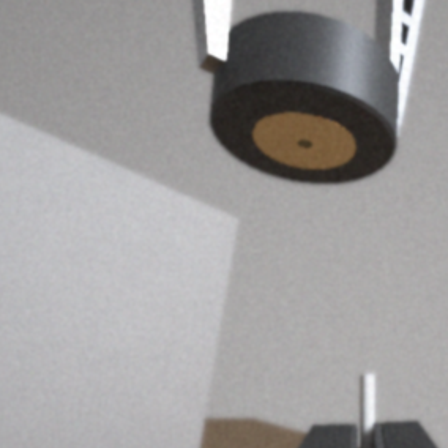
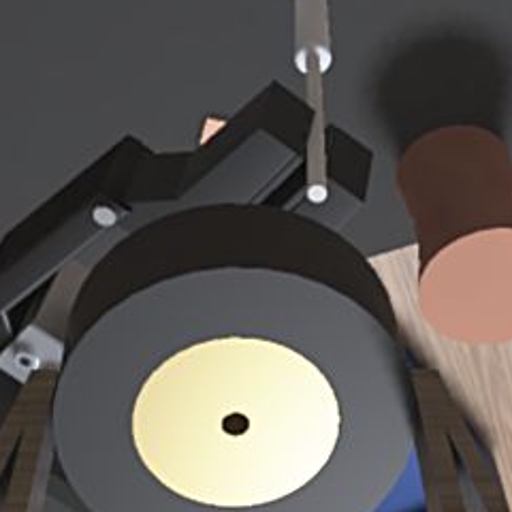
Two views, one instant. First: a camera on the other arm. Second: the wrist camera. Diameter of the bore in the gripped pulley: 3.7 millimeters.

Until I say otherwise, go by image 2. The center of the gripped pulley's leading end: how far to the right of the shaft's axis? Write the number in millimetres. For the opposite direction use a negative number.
-13

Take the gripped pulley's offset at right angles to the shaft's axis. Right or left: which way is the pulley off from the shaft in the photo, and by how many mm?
Left, 13 mm

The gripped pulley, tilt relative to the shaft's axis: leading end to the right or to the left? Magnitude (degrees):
left, 4 degrees

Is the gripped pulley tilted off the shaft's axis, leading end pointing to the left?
yes

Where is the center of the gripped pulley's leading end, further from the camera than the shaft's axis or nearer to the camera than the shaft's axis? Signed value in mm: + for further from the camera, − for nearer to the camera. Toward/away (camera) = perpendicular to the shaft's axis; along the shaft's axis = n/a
-8

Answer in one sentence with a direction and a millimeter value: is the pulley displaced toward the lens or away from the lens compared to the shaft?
It is displaced 8 mm toward the lens.

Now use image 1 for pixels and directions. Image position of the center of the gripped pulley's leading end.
(305, 143)

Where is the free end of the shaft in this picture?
(366, 374)

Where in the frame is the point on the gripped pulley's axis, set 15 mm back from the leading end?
(309, 85)

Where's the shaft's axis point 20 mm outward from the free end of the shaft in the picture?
(367, 291)

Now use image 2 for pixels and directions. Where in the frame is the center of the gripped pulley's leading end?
(232, 345)

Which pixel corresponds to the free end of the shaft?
(317, 193)

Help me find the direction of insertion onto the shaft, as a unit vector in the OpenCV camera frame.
[0.05, -0.35, 0.93]

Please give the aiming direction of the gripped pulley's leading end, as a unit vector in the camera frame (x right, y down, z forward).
[-0.03, -0.35, 0.94]

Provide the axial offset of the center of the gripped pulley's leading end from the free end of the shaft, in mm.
56 mm

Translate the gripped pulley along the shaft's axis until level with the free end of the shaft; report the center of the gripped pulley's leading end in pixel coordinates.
(247, 150)

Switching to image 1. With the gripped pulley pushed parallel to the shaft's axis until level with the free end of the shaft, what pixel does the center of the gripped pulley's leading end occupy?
(303, 374)

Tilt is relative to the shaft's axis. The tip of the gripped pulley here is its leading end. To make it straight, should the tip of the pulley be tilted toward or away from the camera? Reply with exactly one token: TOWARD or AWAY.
AWAY
